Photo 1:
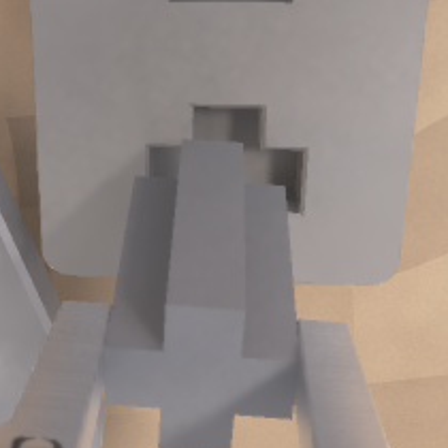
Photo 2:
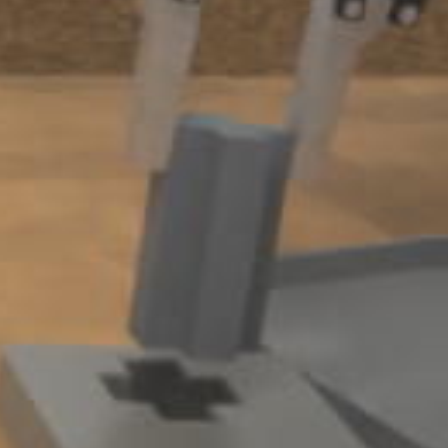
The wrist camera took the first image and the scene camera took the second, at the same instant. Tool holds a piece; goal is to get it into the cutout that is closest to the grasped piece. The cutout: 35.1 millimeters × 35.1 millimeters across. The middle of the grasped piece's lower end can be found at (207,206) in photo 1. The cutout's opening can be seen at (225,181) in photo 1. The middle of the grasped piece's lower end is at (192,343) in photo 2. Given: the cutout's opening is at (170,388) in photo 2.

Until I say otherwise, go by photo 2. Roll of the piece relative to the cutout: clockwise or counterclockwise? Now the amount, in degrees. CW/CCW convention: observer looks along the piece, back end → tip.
2.7° clockwise

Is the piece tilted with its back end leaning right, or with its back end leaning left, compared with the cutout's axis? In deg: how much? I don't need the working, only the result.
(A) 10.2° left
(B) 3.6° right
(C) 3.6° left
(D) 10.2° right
C

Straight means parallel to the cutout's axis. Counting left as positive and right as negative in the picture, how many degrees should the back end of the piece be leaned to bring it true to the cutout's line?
-3.6°

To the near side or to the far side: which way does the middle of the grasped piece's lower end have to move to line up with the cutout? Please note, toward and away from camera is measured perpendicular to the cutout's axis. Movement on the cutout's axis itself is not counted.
Near side

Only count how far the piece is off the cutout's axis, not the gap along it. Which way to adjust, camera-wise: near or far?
Near.

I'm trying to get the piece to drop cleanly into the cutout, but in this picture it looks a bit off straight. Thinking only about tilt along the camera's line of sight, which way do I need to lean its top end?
Toward the camera
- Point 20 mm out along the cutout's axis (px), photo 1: (224,215)
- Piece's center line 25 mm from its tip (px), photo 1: (204,271)
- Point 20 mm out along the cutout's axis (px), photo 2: (185,319)
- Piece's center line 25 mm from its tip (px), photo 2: (207,250)
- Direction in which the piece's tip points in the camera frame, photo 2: [-0.13, 0.95, 0.29]
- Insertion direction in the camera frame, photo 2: [-0.18, 0.89, 0.42]
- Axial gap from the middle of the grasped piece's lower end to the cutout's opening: 13.1 mm
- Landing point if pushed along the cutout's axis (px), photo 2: (182,387)
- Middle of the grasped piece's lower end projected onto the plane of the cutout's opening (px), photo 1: (208,184)
